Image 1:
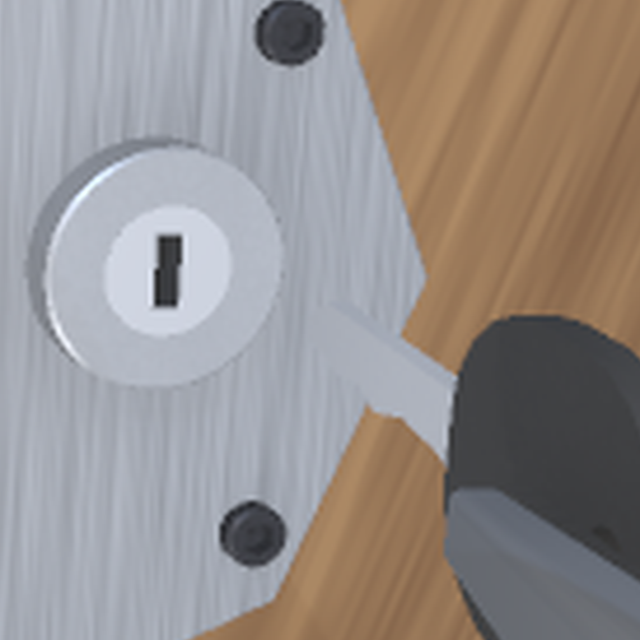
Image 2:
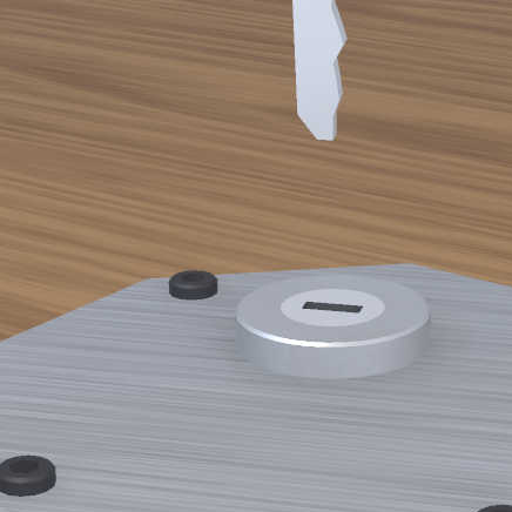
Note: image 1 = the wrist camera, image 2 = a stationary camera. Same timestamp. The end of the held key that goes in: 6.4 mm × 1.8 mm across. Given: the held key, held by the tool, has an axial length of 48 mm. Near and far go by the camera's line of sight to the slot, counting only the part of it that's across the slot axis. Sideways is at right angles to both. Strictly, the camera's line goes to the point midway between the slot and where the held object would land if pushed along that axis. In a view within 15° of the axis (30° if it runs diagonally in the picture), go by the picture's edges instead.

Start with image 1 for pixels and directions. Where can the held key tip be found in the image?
[319, 328]

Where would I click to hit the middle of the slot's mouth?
[167, 271]

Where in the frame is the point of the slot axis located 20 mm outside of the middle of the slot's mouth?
[290, 340]

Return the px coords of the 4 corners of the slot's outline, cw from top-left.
[157, 234], [183, 233], [178, 307], [152, 308]

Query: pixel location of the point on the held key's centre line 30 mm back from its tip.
[514, 474]

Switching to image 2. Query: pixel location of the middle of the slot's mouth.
[332, 307]

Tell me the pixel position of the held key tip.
[326, 136]

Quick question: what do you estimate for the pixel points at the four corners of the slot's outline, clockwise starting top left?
[306, 301], [363, 306], [359, 313], [301, 308]

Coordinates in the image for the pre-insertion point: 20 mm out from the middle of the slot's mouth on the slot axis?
[331, 145]

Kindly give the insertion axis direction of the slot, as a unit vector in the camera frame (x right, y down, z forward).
[0.02, 0.94, 0.35]

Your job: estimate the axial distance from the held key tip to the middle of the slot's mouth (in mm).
20.4 mm

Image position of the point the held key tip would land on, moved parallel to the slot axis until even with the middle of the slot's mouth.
[328, 300]

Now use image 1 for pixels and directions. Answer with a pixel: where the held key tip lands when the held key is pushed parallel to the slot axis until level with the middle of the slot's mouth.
[191, 258]

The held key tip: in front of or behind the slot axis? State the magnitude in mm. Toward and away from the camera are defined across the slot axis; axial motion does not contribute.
behind, 1.4 mm

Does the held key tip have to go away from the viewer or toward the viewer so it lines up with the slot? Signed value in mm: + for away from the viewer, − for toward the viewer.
-1.4

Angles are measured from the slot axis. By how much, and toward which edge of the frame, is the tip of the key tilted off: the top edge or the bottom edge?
5° toward the top edge

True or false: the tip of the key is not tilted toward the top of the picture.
False

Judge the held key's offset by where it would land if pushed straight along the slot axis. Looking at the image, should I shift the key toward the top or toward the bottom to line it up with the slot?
Shift it toward the bottom of the image.

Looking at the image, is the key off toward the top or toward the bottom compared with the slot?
It's off toward the top of the image.

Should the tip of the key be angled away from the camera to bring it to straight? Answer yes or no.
no

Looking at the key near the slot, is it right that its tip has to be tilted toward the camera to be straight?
Yes
